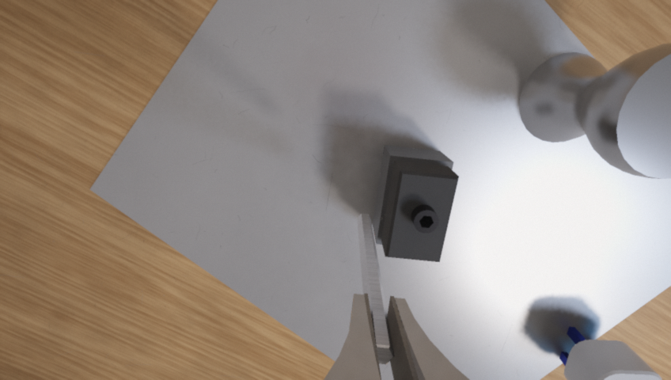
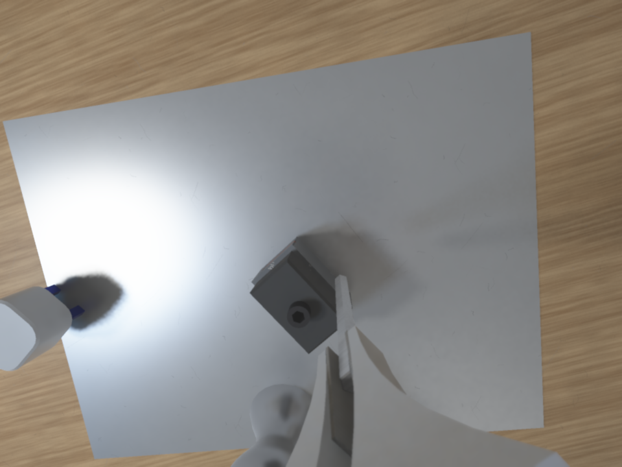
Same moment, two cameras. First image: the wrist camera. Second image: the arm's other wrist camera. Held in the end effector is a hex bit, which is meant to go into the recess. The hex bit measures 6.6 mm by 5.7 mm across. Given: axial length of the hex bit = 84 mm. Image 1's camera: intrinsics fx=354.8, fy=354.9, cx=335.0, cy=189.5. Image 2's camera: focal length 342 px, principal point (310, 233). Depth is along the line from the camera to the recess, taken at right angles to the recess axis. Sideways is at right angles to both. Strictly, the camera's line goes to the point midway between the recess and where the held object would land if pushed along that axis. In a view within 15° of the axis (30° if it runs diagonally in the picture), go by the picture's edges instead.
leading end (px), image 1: (364, 218)
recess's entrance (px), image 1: (426, 221)
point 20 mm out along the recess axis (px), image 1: (437, 241)
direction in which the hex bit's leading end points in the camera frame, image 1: [0.03, -0.31, 0.95]
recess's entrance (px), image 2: (298, 317)
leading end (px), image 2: (341, 280)
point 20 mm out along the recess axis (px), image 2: (293, 335)
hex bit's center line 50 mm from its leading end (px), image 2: (346, 324)
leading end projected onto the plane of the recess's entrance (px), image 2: (341, 278)
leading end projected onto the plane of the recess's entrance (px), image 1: (363, 216)
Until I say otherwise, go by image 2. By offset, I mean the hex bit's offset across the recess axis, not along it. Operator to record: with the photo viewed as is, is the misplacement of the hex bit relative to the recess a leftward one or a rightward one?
Rightward
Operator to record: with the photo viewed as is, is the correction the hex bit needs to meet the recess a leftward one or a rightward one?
Leftward
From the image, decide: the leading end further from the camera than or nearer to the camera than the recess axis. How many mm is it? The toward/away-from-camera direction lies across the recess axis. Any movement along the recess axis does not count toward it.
nearer, 23.0 mm
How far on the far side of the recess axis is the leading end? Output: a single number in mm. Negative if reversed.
-23.0
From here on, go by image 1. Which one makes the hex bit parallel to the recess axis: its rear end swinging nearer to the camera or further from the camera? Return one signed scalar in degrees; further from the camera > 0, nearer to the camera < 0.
0.7
